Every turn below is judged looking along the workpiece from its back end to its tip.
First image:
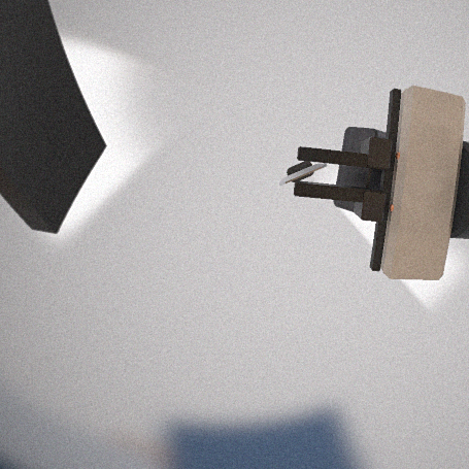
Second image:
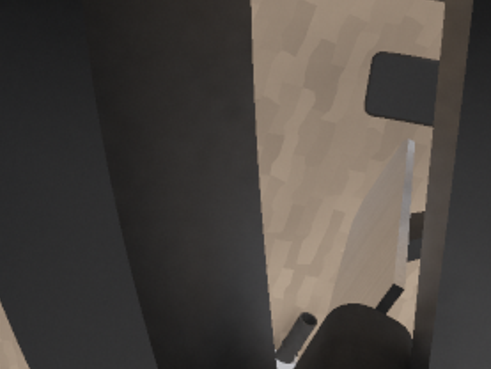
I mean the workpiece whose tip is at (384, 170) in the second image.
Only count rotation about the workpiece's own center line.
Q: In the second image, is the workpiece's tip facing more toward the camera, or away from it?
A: away
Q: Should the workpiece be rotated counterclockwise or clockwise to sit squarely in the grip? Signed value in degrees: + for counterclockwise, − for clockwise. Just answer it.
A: 28.6
